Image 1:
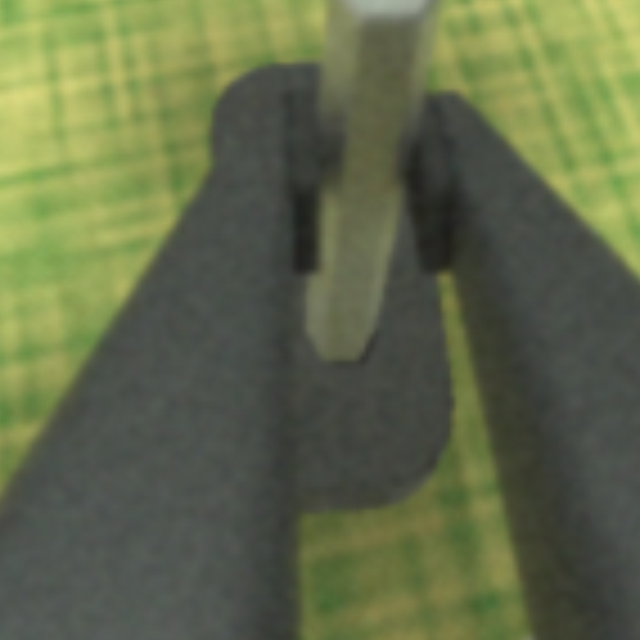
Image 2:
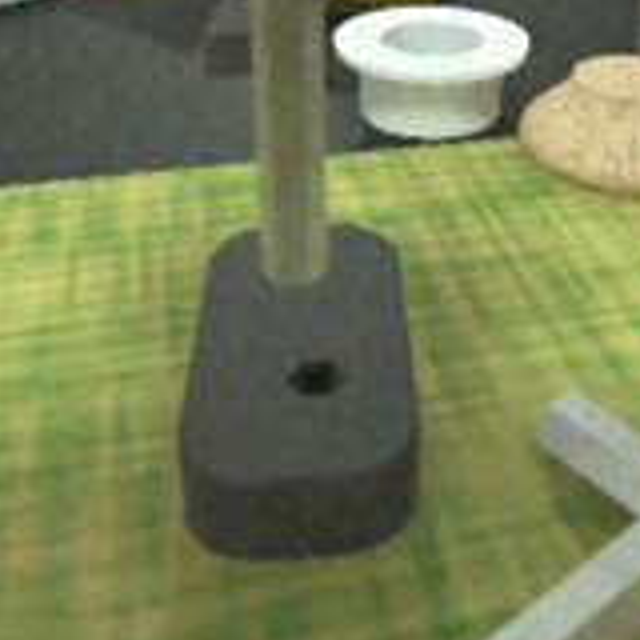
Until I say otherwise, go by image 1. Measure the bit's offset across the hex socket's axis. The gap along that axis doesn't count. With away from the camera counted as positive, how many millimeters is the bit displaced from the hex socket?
-5.6 mm
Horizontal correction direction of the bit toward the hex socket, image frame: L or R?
R
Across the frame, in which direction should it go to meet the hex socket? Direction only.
right
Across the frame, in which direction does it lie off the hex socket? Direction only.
left
